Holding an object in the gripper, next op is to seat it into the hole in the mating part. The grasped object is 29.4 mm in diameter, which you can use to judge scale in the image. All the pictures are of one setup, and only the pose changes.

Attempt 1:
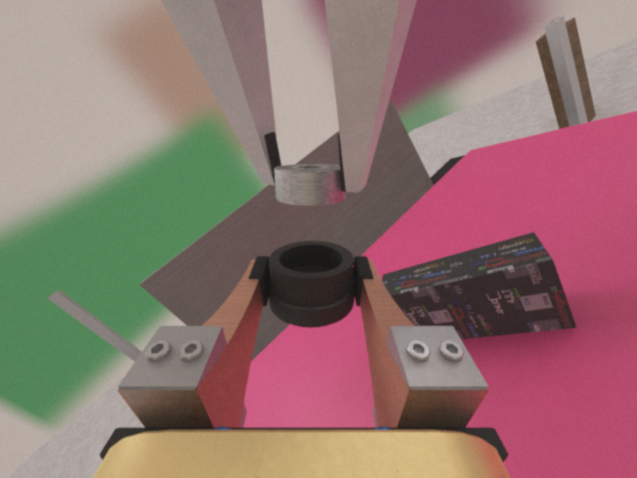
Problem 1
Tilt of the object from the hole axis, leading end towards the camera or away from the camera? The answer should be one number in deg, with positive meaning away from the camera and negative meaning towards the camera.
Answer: 0
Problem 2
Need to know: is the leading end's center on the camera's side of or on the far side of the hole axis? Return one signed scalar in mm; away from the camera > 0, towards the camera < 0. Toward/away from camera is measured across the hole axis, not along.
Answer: -0.1
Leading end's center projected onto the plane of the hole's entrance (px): [311, 256]

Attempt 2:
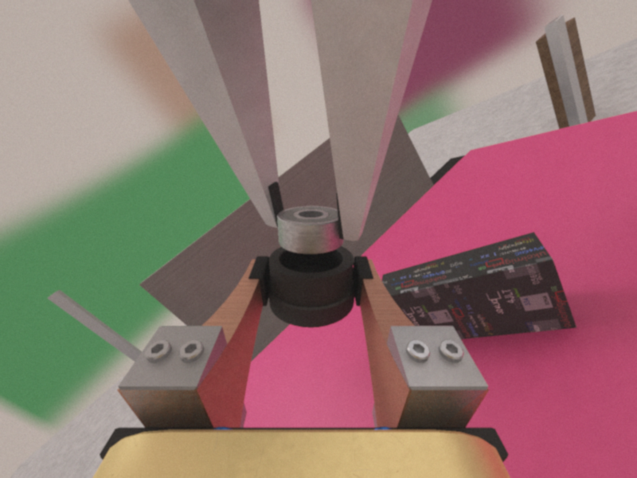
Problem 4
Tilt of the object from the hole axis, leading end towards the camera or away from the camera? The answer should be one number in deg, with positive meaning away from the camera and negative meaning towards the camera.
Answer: 0
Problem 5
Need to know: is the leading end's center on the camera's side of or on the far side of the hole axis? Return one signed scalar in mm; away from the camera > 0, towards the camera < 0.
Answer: 0.0
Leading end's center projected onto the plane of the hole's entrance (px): [311, 256]

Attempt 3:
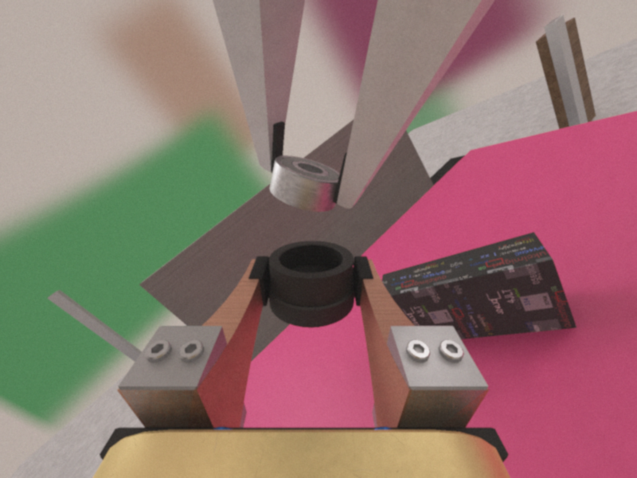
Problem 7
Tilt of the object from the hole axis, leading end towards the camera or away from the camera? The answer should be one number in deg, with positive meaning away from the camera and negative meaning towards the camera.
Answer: 10
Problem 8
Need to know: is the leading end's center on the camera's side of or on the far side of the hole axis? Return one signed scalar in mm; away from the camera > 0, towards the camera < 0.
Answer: 3.3
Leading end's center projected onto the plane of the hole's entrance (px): [304, 253]

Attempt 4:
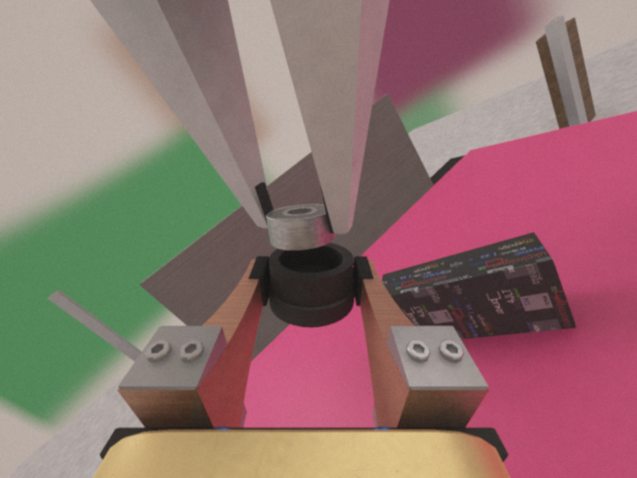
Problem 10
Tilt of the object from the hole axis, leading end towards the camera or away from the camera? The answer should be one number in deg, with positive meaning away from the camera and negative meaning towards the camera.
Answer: -2
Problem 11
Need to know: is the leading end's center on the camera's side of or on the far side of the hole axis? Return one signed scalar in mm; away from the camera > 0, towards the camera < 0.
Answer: -0.4
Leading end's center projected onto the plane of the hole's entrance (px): [303, 257]

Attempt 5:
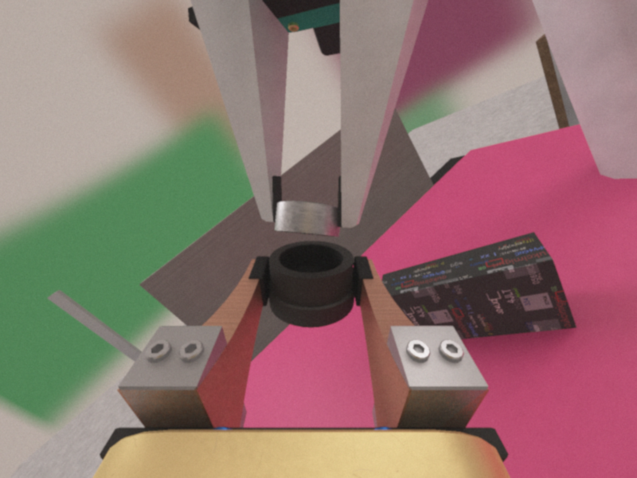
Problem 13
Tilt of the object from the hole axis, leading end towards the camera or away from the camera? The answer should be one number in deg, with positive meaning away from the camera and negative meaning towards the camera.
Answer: -22
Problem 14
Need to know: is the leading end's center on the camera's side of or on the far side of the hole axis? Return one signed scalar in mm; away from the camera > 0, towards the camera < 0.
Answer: 1.0
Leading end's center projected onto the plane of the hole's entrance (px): [307, 255]

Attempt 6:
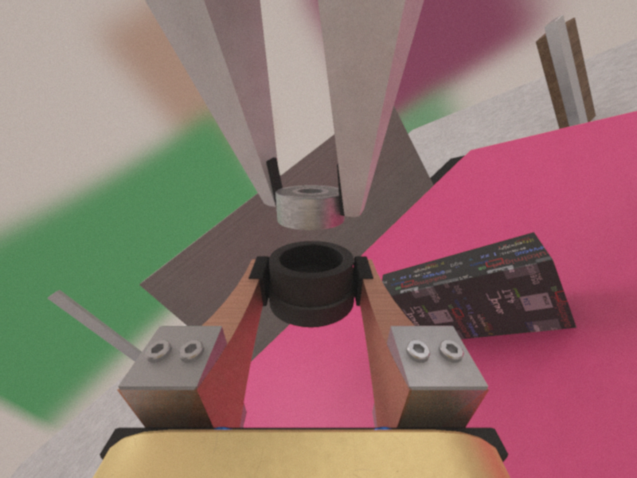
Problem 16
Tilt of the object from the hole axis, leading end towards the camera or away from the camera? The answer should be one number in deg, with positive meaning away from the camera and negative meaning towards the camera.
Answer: 0
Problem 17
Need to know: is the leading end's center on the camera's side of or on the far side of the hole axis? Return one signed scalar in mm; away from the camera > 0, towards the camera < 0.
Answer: 0.0
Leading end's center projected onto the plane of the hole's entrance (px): [311, 256]
